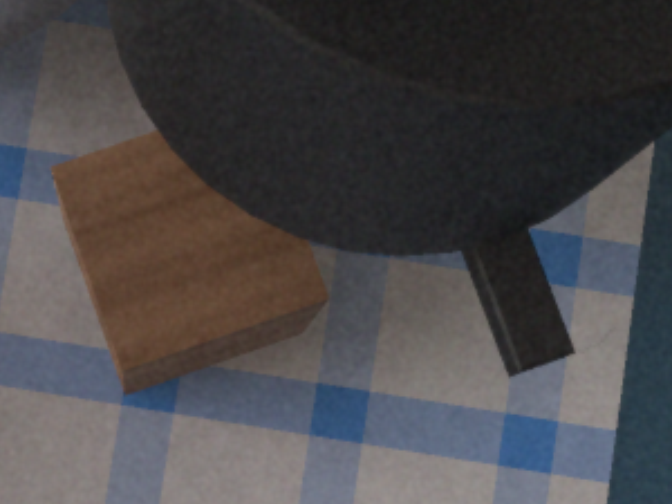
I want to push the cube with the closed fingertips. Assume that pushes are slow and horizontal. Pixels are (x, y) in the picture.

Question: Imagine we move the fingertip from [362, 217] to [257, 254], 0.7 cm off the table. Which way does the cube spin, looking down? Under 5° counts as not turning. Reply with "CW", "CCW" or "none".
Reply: none
